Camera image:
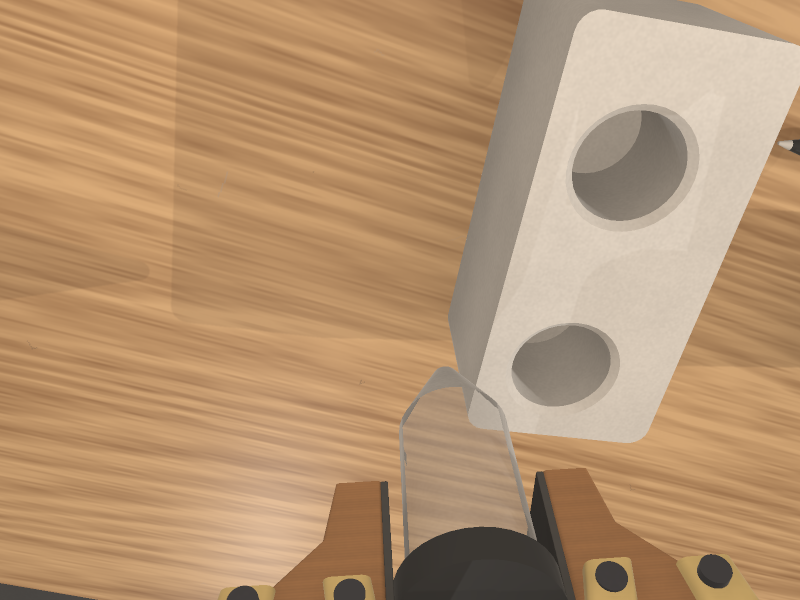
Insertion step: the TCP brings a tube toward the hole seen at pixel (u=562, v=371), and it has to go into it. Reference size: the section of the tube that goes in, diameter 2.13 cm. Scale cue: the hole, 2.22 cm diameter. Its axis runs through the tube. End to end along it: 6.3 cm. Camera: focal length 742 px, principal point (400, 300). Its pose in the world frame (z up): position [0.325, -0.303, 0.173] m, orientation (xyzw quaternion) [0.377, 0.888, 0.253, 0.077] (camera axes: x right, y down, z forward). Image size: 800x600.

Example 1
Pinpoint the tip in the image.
(445, 376)
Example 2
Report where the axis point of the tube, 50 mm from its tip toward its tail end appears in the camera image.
(471, 553)
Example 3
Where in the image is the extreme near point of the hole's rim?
(553, 331)
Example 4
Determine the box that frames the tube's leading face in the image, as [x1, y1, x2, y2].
[432, 366, 457, 386]
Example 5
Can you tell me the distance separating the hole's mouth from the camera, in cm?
16.8 cm
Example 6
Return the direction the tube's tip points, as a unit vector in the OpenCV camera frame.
[-0.03, -0.47, 0.88]
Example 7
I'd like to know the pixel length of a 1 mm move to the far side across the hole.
3.6
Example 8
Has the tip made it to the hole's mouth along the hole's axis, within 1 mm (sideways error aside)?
Yes
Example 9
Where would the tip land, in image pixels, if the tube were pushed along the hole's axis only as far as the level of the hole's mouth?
(444, 375)
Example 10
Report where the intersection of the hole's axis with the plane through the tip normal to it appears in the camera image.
(563, 372)
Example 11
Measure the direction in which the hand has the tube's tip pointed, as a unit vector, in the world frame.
[0.01, 0.05, -1.00]
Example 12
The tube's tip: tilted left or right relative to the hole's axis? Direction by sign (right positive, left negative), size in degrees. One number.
+1
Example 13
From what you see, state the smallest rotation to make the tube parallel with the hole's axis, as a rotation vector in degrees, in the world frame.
[-3, 1, 0]
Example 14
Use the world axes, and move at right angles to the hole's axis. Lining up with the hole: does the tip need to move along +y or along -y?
+y
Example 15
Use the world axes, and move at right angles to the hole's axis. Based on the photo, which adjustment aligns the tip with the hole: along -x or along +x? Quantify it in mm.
-x, 18.5 mm
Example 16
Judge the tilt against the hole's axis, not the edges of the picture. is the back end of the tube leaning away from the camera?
no
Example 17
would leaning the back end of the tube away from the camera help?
yes
